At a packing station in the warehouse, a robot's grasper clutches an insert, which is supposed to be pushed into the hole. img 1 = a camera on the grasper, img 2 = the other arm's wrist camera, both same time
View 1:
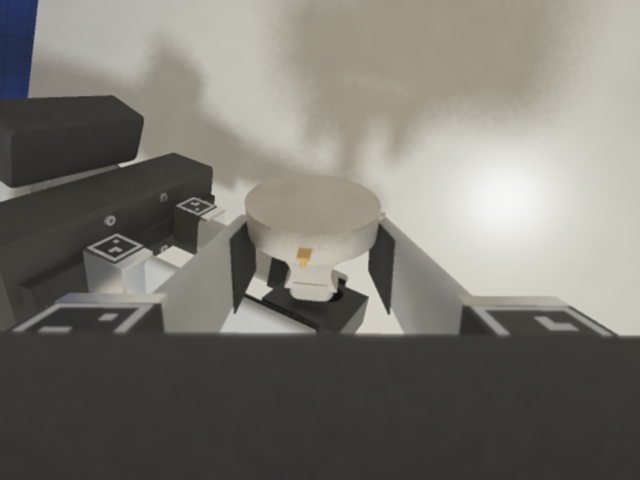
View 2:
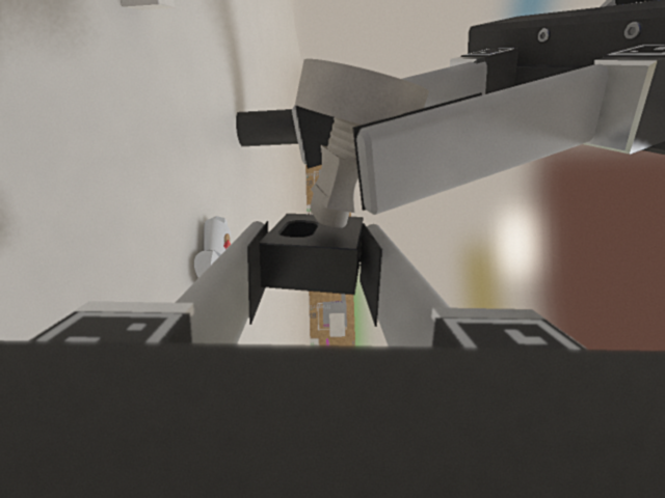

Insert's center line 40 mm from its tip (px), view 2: [358, 98]
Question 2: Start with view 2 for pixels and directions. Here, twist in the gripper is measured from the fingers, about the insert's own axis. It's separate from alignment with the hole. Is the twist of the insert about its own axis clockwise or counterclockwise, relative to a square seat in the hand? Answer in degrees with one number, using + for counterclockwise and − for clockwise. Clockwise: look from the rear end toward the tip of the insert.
-7
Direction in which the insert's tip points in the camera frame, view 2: [-0.24, 0.90, 0.37]
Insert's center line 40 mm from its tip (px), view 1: [312, 216]
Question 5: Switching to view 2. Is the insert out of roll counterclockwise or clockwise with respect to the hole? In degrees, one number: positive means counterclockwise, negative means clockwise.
25
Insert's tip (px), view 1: [311, 291]
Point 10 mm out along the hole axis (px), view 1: [324, 271]
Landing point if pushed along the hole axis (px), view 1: [310, 299]
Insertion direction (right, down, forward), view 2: [-0.01, 0.93, 0.36]
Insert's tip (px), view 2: [327, 217]
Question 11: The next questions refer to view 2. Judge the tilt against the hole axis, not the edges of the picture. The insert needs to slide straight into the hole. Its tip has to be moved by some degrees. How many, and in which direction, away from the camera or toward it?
2 degrees, toward the camera.
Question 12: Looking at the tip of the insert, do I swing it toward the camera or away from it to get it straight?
Toward
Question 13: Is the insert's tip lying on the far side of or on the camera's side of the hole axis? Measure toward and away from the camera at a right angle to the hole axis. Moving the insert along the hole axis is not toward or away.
Camera's side
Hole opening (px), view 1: [321, 289]
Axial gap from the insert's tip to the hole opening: 4.5 mm
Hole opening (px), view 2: [299, 228]
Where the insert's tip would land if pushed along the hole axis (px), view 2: [326, 229]
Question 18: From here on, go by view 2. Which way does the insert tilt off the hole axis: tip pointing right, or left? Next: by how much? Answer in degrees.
Left, 13 degrees
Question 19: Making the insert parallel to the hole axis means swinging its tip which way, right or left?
Right
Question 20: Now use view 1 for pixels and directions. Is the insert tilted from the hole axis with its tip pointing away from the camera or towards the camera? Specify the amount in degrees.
Away, 13 degrees
